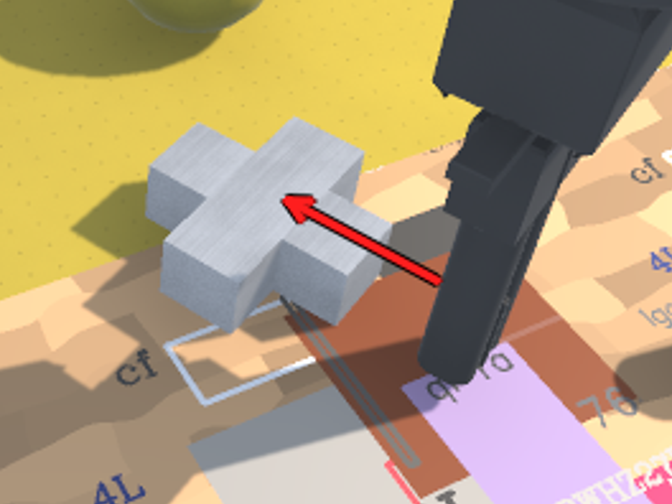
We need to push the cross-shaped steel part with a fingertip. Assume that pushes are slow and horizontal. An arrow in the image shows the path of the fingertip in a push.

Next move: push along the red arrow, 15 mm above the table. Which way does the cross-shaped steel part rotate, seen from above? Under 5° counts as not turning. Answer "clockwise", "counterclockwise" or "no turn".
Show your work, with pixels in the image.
The push goes from (437, 280) to (288, 200).
In the image, it goes mostly left.
The center of mass is at (264, 220). Projected to the push's height, it's at (264, 215).
The push's line passes above the center of mass.
Pushing left, above the center of mass, turns it counterclockwise.
Answer: counterclockwise
